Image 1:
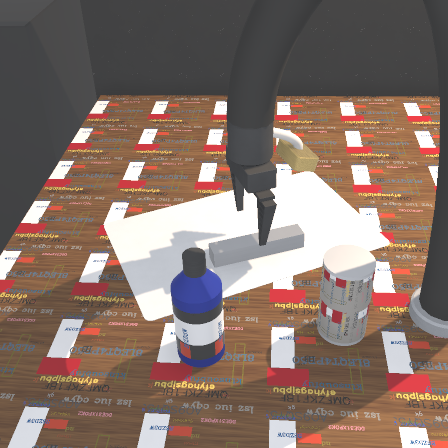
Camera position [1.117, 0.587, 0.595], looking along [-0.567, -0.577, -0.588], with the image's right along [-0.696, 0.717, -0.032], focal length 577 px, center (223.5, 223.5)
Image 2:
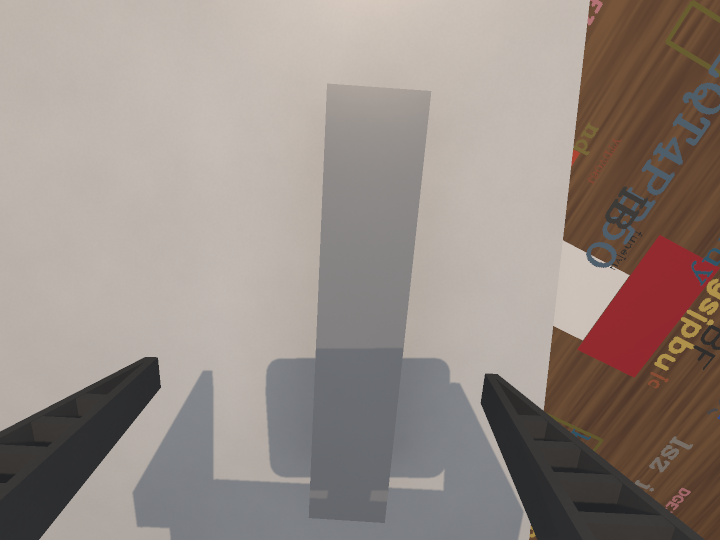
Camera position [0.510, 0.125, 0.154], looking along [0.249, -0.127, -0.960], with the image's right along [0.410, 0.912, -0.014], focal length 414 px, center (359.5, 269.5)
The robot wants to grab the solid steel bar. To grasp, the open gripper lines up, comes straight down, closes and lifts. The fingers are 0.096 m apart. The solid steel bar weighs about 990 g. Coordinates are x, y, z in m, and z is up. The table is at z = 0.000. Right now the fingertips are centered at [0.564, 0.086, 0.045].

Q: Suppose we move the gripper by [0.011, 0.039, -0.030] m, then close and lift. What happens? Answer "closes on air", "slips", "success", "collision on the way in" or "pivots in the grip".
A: success

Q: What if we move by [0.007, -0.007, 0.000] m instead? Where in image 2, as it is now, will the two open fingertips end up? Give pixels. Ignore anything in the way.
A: [152, 399] and [469, 414]

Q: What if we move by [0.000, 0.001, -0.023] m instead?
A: [192, 337] and [467, 351]

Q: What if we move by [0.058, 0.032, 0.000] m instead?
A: [338, 484] and [636, 498]

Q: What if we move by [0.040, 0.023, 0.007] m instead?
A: [284, 466] and [607, 482]

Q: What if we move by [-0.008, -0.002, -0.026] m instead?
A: [179, 318] and [450, 331]

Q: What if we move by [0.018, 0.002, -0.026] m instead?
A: [225, 374] and [486, 386]

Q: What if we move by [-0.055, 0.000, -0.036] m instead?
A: [125, 189] and [401, 202]

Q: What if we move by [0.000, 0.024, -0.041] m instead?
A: [264, 294] and [513, 306]
